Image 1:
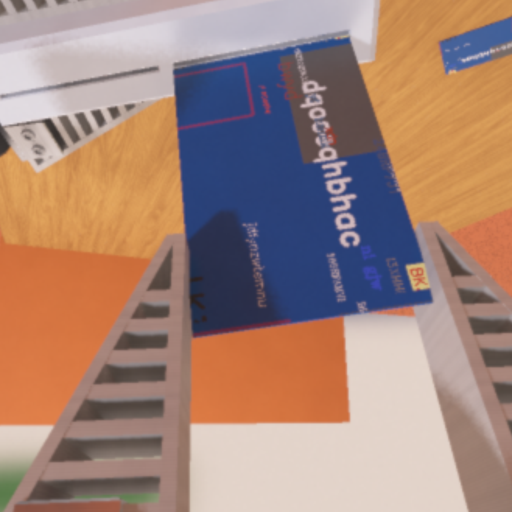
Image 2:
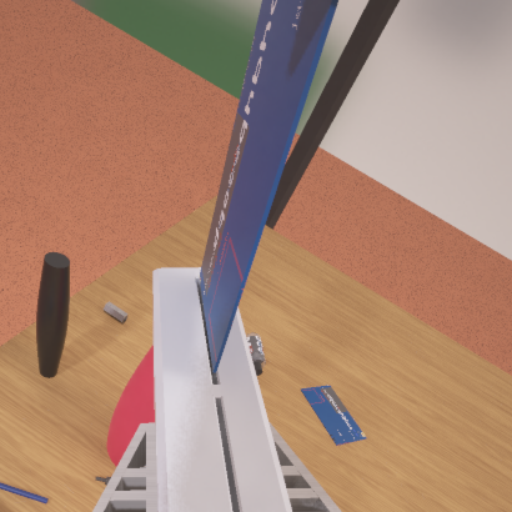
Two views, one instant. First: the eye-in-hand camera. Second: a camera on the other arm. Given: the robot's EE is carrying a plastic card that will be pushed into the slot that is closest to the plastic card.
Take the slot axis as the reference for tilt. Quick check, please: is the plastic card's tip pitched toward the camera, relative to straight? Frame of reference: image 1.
Yes
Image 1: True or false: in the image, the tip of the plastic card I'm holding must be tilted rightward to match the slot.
True
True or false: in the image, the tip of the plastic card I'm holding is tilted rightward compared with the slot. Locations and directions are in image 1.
False
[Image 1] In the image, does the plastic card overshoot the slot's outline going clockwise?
Yes.
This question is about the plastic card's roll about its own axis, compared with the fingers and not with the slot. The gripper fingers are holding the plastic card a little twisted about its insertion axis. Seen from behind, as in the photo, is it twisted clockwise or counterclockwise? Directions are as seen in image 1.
Counterclockwise
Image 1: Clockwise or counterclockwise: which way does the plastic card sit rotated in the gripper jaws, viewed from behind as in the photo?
Counterclockwise
